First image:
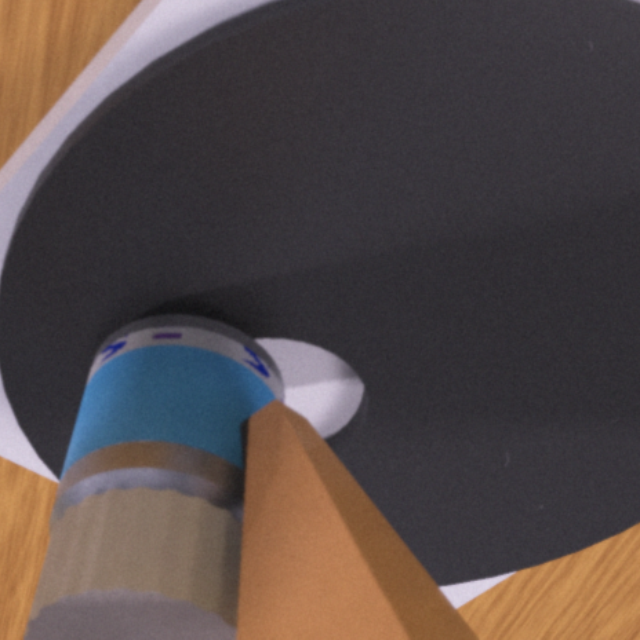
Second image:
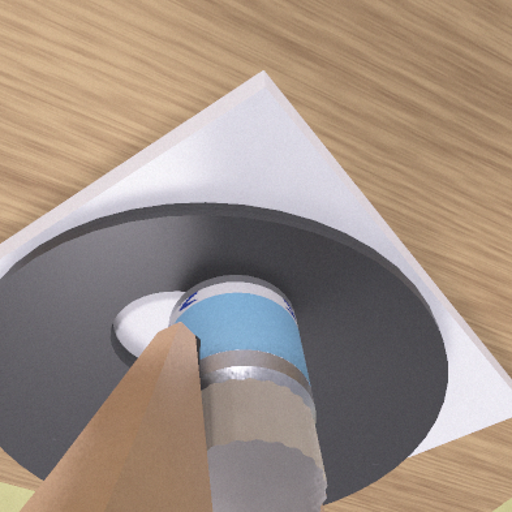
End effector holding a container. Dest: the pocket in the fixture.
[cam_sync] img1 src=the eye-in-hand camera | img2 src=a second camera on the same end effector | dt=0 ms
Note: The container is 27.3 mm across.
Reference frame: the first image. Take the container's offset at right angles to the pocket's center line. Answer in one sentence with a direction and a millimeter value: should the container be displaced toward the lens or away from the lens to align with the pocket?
It should be displaced 10.1 mm away from the lens.
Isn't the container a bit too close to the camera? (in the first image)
Yes
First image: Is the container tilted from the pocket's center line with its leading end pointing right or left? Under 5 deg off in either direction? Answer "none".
Right
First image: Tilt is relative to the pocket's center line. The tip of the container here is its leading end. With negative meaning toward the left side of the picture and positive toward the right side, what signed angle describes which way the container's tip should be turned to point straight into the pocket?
-7°
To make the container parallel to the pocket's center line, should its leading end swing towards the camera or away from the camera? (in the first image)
Towards
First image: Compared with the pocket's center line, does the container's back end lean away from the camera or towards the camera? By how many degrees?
2 deg towards
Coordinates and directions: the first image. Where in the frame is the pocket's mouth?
[264, 412]
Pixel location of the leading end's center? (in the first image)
[188, 377]
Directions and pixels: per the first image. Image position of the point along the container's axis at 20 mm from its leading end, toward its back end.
[169, 496]
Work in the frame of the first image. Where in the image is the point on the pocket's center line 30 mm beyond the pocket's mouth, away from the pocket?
[283, 608]
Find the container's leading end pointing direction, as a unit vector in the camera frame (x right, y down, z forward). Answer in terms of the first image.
[0.13, -0.51, 0.85]
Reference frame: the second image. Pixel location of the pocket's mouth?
[178, 339]
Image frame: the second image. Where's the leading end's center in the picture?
[231, 320]
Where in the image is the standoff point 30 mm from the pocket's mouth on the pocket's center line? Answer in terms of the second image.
[166, 469]
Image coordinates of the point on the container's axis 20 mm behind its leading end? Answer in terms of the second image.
[238, 393]
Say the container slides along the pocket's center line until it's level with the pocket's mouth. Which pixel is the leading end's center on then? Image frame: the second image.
[231, 314]
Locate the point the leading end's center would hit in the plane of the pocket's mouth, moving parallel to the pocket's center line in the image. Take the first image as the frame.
[188, 368]
